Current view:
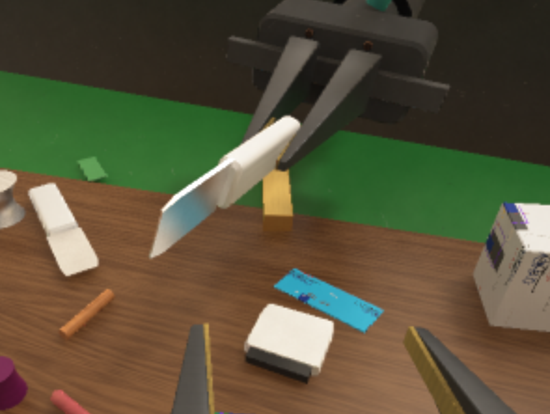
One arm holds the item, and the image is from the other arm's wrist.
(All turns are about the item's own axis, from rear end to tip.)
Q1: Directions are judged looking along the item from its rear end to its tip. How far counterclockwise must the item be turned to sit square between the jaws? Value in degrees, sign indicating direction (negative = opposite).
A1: -9
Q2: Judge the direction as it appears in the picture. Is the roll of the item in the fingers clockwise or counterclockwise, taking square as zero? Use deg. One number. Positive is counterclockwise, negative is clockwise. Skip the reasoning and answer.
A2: -9
